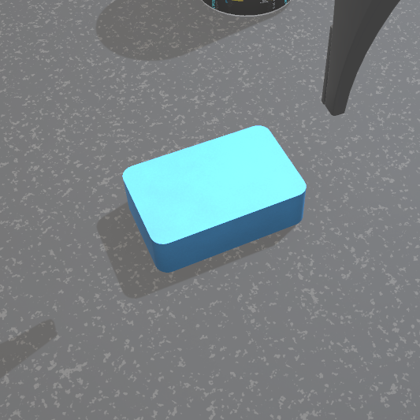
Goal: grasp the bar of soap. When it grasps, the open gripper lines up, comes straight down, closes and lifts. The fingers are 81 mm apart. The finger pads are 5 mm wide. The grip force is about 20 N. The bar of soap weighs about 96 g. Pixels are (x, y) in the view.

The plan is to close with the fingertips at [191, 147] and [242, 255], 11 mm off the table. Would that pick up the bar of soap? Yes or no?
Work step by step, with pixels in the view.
Way in: clear.
The fingers overlap it by 15 mm from their tips.
Width at the pads: 55 mm
Once gripped, the pads press on it head-on.
Weight: about 96 g
Center of mass: [214, 195], 1 mm horizontally from the middle of where it's gripped
The pads can hold that.
Answer: Yes
